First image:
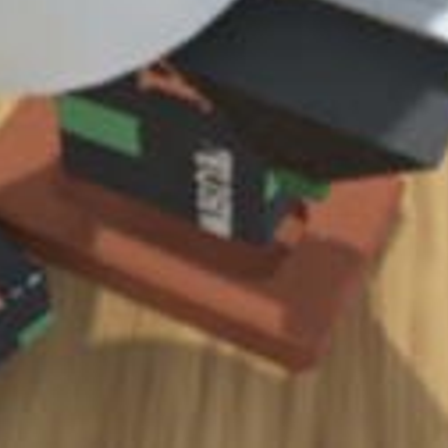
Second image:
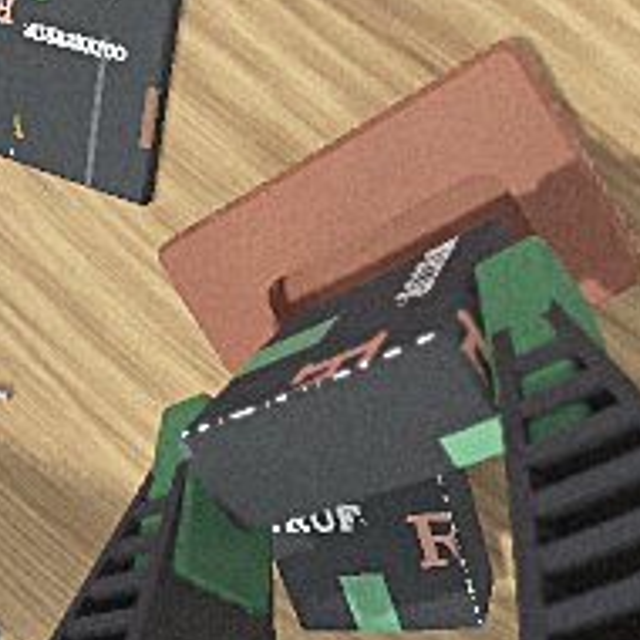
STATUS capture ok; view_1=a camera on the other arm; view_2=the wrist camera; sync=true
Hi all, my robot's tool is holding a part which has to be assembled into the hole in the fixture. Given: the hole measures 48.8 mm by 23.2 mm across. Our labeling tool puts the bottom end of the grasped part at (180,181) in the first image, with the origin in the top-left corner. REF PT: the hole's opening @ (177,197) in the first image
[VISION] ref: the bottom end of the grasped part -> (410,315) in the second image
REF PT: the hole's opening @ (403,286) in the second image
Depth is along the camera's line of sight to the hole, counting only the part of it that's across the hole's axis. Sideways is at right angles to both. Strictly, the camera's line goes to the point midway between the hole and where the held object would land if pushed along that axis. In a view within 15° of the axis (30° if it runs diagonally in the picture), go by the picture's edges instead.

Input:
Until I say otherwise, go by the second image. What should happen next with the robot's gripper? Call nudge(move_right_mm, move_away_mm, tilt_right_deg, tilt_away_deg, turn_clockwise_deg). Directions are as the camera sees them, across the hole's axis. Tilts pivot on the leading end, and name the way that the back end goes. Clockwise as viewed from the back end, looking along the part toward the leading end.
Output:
nudge(-3.4, 0.0, 2, -3, 0)
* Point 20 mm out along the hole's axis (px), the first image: (180,126)
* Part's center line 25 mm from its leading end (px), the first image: (177,83)
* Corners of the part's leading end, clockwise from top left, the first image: (105,120), (299,190), (263,249), (64,173)
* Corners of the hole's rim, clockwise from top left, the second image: (257,289), (492,161), (561,278), (324,392)
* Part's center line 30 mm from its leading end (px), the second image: (353,411)
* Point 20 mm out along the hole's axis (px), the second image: (376,335)
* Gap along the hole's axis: 8.6 mm
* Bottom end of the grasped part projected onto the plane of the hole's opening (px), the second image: (420,295)
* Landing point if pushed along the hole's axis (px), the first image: (179,211)
